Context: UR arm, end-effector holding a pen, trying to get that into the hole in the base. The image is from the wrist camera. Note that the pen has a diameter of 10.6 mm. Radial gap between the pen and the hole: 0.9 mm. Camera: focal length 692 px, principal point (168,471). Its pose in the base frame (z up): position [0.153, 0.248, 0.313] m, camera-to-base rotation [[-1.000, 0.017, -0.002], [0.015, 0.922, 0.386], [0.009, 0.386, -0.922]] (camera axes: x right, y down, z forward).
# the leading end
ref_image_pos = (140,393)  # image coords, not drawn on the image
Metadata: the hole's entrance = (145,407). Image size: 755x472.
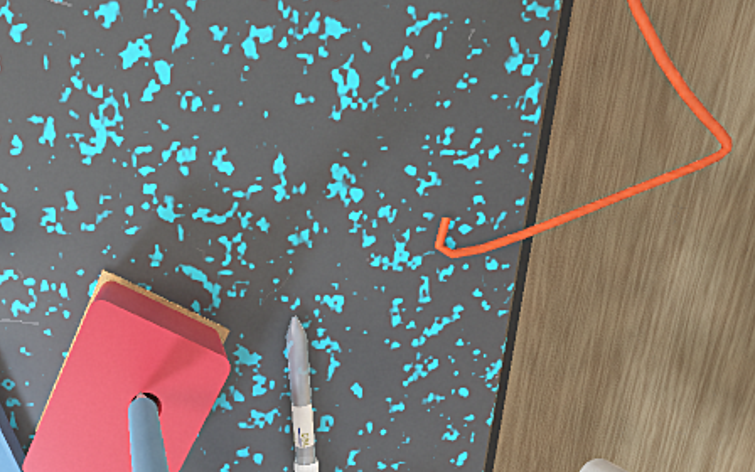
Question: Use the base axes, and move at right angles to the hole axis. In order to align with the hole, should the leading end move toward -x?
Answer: Yes
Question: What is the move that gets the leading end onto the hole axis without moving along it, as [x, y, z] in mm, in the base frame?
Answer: [-1.9, 6.1, 0.0]
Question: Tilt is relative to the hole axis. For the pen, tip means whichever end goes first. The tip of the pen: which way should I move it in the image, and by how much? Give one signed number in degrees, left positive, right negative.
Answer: -4°
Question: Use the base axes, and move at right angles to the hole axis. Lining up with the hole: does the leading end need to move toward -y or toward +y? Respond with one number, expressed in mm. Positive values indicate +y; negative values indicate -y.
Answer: 6.1
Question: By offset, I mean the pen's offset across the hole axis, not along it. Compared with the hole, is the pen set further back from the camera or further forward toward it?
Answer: Further forward
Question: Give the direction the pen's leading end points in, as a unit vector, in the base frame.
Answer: [0.07, -0.04, -1.00]
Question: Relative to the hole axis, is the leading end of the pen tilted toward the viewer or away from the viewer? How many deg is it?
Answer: Toward, 2°
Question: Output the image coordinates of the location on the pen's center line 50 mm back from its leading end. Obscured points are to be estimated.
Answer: (146,443)
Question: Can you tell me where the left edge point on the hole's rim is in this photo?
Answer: (130,406)
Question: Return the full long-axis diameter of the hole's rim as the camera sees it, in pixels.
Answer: 32 px
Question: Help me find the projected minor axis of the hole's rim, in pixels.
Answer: 30 px
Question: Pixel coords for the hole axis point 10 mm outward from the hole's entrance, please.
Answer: (145,415)
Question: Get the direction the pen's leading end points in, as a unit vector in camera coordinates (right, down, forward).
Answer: [-0.08, -0.42, 0.91]
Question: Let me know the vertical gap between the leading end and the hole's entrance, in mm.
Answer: 1.0 mm
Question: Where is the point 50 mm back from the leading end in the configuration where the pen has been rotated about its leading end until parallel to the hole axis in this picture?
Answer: (135,438)
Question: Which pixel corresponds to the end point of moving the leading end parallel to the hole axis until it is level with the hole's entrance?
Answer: (140,392)
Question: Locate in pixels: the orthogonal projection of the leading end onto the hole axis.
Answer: (145,408)
